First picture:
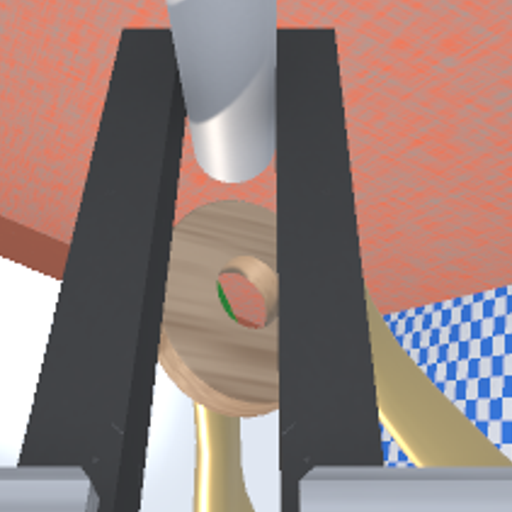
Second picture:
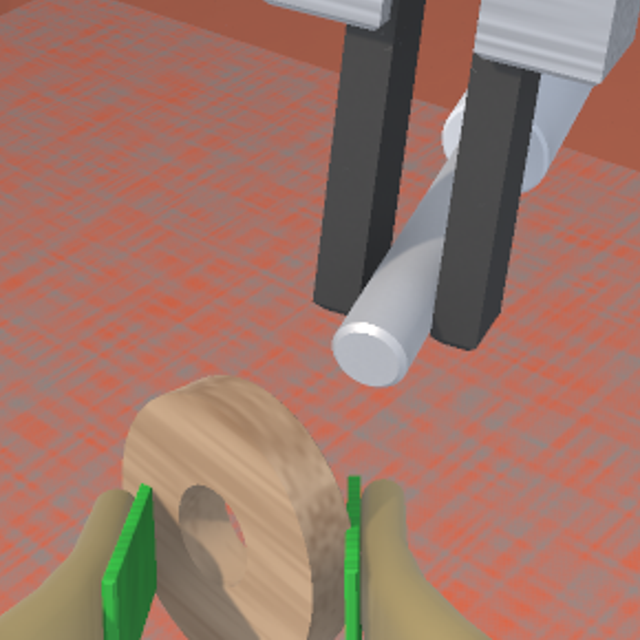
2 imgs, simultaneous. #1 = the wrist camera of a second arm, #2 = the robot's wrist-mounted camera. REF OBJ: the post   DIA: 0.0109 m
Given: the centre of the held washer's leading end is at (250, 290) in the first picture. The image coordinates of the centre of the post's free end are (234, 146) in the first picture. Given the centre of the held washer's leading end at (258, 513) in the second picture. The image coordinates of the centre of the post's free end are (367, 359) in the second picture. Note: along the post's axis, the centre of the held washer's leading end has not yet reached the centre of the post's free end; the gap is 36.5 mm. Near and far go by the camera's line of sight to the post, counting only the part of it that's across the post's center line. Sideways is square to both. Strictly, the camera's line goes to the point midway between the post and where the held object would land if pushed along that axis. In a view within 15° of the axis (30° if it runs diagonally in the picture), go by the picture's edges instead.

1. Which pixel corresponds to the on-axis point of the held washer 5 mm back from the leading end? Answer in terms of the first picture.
(238, 303)
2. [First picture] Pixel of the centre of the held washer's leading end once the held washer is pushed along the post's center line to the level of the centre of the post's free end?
(243, 203)
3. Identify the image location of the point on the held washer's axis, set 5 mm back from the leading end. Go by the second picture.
(222, 530)
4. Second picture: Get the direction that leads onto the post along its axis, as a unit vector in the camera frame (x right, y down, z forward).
[0.29, -0.50, 0.81]
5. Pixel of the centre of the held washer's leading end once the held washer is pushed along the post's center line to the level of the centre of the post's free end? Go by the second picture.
(379, 317)
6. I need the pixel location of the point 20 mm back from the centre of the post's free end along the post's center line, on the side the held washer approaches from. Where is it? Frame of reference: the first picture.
(240, 205)
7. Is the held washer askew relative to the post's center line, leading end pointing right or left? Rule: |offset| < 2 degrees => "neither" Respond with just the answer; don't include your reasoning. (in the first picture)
Right
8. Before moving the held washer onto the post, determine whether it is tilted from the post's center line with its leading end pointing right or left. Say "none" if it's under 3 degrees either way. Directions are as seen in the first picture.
Right
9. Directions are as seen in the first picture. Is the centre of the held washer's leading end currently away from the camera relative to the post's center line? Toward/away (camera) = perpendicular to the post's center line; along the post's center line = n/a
No
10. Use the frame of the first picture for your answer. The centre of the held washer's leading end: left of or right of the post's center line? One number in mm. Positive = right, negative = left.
0.5
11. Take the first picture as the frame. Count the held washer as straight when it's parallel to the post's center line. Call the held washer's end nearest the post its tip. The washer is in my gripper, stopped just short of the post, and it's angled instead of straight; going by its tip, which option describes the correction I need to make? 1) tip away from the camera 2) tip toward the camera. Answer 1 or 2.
2
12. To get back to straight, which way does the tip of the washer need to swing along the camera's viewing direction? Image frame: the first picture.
Toward the camera
